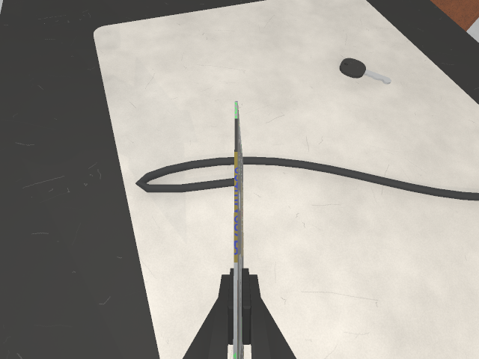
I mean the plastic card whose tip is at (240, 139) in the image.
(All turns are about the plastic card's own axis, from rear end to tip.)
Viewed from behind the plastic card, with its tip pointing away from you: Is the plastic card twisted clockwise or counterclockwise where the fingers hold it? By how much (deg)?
Counterclockwise, 2 degrees
